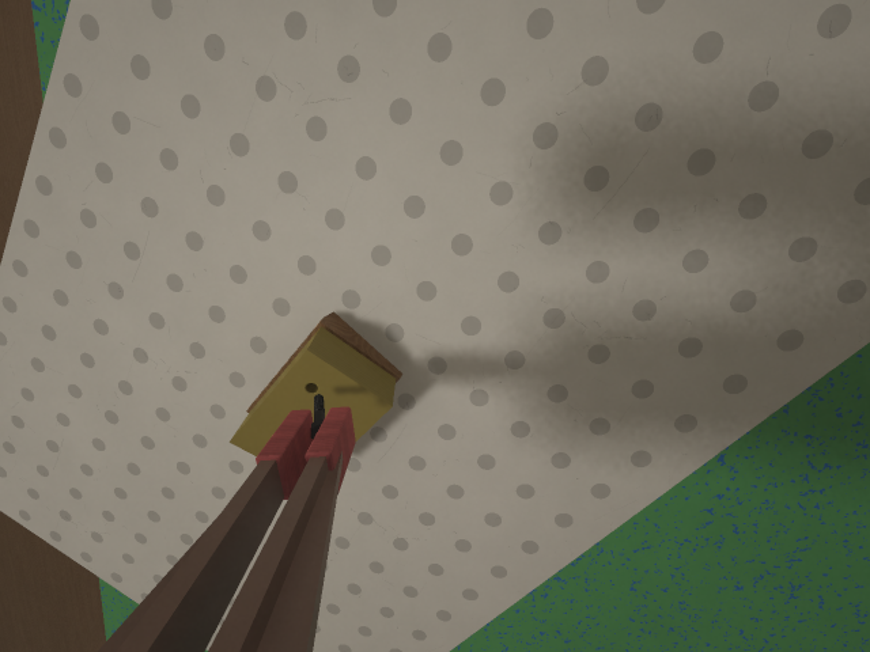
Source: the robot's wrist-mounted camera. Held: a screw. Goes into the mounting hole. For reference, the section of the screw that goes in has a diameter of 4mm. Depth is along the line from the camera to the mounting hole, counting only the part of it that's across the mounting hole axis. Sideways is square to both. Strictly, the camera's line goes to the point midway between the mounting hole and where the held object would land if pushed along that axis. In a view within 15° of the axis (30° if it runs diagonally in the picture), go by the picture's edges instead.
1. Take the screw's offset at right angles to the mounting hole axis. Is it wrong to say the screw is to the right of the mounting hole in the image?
No

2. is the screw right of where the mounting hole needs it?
yes

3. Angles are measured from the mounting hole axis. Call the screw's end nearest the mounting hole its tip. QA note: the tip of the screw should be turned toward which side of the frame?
Right

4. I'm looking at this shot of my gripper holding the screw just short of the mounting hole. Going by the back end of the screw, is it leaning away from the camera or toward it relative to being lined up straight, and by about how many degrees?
Toward the camera, 18°

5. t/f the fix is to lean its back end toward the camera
false

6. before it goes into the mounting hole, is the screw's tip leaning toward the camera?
no
